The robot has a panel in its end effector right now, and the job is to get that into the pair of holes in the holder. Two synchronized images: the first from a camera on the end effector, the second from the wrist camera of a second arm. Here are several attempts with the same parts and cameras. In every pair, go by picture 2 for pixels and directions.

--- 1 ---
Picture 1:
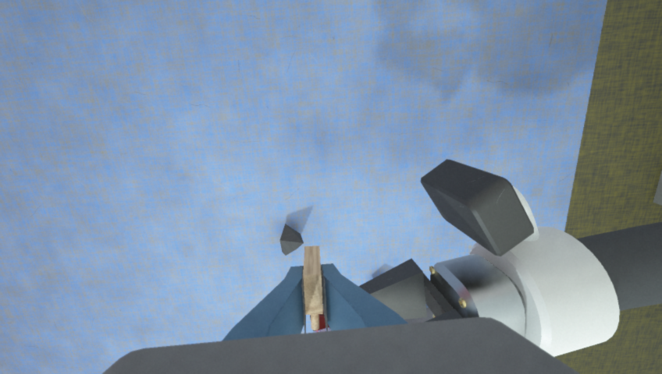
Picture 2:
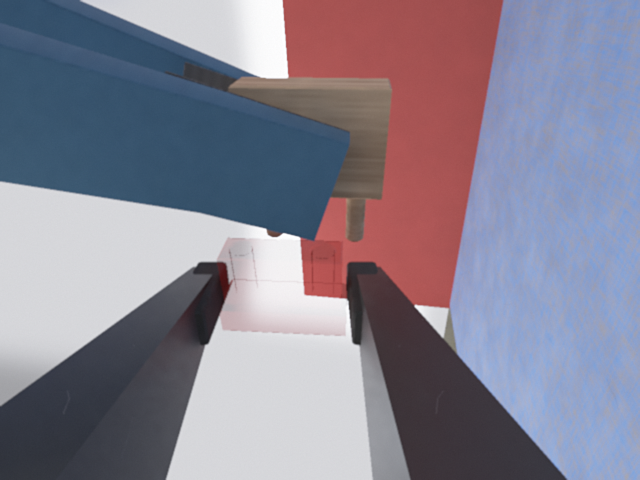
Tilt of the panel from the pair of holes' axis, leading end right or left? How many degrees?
0°
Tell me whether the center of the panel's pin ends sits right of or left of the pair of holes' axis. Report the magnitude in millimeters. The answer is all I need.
Right, 8.4 mm
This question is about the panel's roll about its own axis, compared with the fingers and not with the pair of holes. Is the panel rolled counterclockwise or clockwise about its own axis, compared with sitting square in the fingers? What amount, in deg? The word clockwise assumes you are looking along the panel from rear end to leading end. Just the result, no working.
Clockwise, 2°
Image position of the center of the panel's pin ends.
x=314, y=236
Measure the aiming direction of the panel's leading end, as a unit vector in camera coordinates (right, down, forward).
[0.01, 0.83, 0.55]

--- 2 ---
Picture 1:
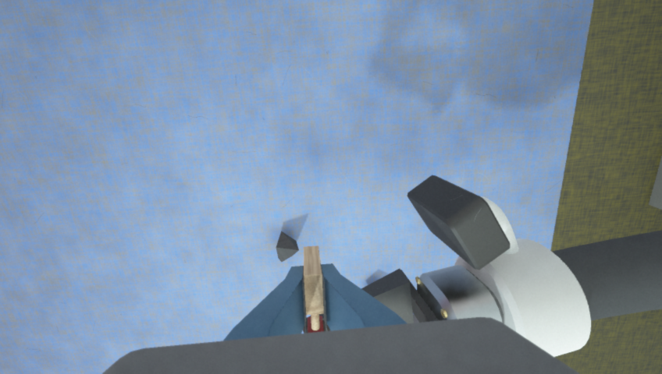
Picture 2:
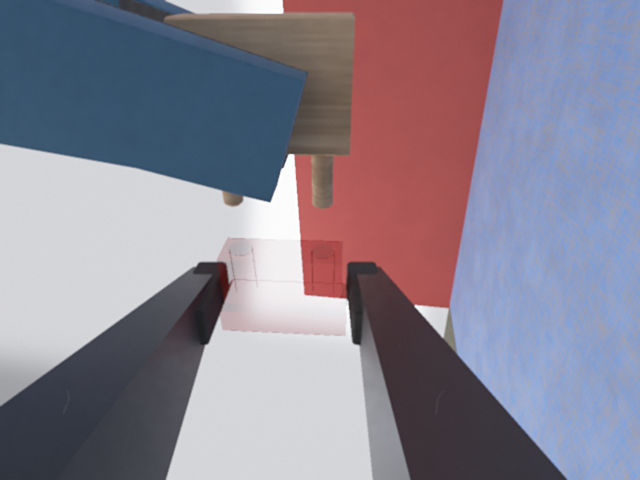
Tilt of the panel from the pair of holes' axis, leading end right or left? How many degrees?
0°
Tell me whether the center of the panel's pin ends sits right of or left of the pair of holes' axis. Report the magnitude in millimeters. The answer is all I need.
0.0 mm
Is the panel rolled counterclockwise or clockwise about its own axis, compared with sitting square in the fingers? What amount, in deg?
0°
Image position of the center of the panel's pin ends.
x=278, y=204
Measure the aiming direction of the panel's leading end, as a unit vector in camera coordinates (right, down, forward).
[0.01, 0.83, 0.55]

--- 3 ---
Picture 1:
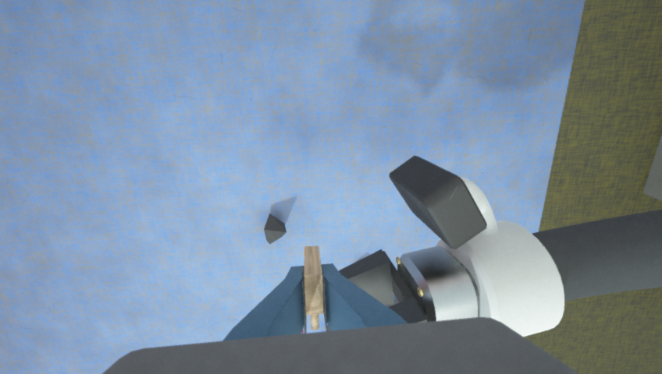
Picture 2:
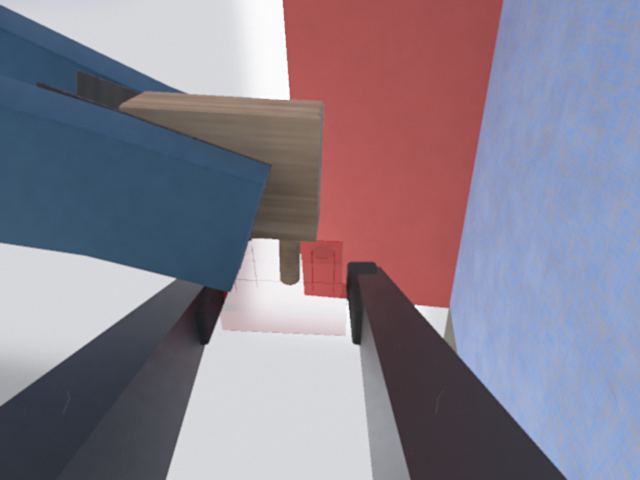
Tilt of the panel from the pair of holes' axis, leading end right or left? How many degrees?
Left, 2°
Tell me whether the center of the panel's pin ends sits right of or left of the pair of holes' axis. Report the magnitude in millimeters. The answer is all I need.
Left, 9.3 mm
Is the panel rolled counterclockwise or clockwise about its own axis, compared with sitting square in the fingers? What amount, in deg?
0°
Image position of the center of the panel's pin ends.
x=243, y=277
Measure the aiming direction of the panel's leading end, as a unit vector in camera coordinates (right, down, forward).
[-0.04, 0.83, 0.56]

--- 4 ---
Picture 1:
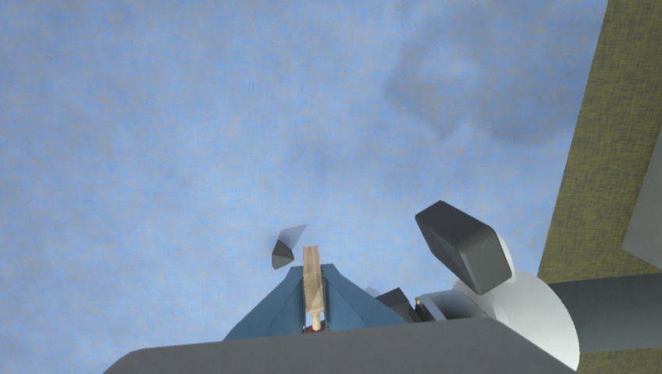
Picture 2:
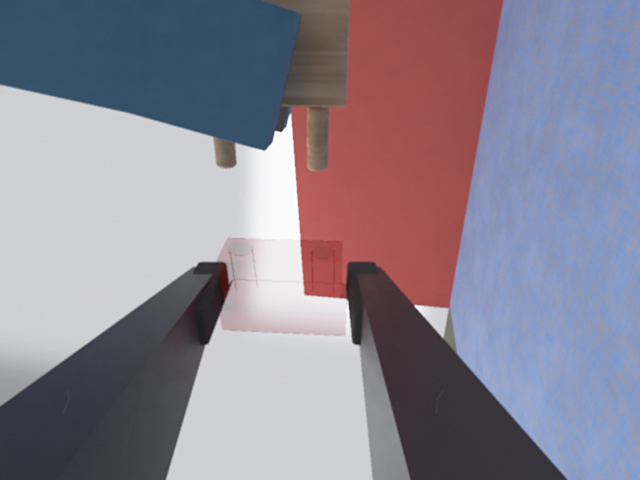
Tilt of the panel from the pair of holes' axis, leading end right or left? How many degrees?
Left, 2°
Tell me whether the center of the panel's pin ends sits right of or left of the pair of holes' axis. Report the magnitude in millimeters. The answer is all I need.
Left, 0.7 mm
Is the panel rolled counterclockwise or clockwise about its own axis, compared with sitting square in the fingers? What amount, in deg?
0°
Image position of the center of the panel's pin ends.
x=271, y=168
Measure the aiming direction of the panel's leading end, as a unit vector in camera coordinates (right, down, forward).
[-0.01, 0.90, 0.43]

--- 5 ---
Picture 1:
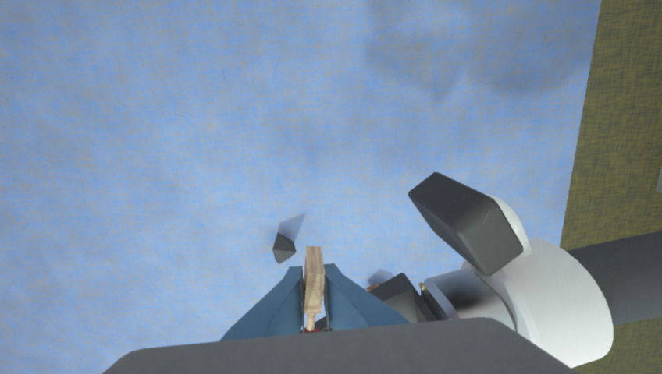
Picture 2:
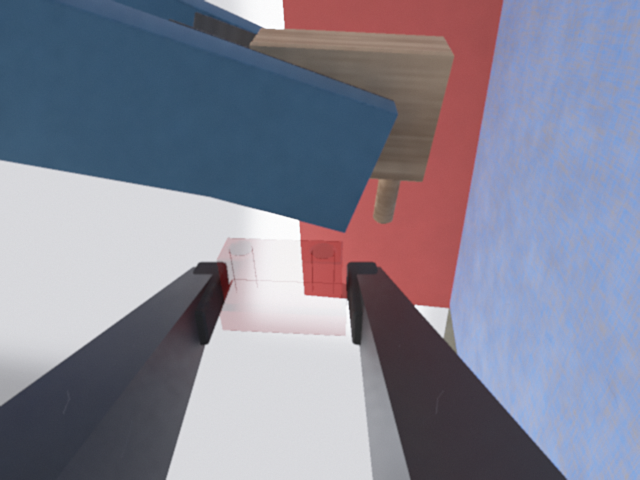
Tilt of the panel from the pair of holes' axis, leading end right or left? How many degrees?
Left, 2°
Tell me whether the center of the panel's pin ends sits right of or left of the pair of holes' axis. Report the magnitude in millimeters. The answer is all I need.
Right, 13.6 mm
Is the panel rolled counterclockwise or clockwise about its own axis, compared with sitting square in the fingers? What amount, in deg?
0°
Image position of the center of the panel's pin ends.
x=338, y=216
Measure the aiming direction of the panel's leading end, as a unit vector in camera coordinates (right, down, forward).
[-0.03, 0.73, 0.68]
